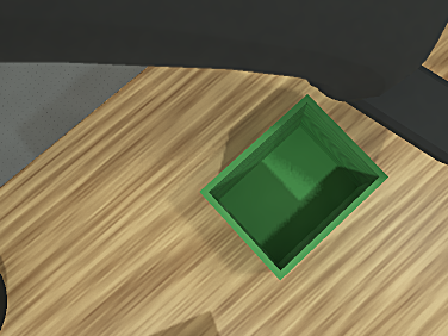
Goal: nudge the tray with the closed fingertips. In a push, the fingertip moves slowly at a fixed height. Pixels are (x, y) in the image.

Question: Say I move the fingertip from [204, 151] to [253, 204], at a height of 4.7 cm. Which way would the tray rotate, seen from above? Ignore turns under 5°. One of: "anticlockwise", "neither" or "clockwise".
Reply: anticlockwise
